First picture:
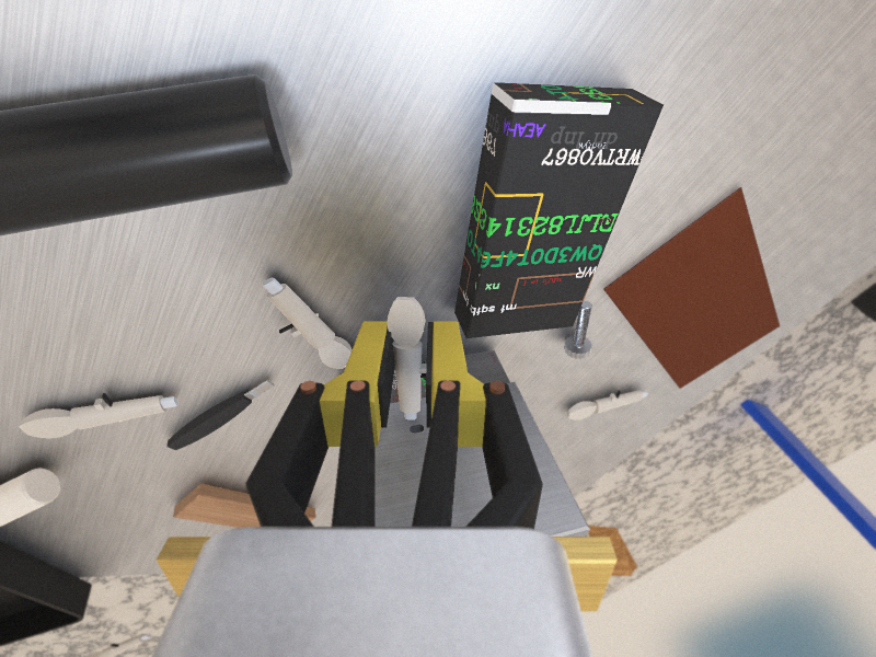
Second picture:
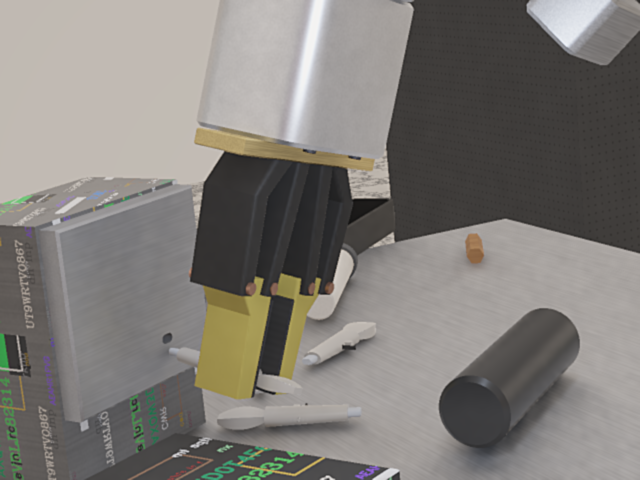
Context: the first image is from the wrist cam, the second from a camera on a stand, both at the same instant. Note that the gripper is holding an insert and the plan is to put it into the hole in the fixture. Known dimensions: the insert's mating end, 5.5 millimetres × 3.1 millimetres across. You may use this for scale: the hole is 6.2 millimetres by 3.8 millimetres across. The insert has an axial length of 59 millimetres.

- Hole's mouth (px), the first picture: (416, 428)
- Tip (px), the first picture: (410, 417)
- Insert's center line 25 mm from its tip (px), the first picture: (408, 371)
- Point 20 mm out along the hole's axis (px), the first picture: (418, 399)
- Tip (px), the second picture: (172, 351)
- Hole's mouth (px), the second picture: (167, 338)
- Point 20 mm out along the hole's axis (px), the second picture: (208, 342)
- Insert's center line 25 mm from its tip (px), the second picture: (224, 367)
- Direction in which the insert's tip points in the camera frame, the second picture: [-0.85, -0.22, 0.49]
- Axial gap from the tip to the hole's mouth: 0 mm
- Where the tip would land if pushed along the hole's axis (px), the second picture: (171, 351)
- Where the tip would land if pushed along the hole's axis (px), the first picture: (410, 418)
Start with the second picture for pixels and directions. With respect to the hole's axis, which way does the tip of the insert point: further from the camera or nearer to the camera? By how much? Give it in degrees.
Nearer, 5°
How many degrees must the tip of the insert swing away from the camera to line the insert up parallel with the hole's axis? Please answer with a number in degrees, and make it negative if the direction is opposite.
5
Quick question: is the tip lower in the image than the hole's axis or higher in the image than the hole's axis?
Lower
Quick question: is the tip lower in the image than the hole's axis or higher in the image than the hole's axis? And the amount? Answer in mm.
Lower, 5 mm
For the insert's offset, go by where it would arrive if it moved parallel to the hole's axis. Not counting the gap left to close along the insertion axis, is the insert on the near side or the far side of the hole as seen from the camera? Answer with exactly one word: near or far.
far
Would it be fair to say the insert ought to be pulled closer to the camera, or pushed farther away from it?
pulled
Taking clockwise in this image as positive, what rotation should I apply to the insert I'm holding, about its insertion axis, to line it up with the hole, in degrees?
-22°
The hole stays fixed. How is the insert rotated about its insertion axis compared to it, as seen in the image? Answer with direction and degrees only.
clockwise 22 degrees
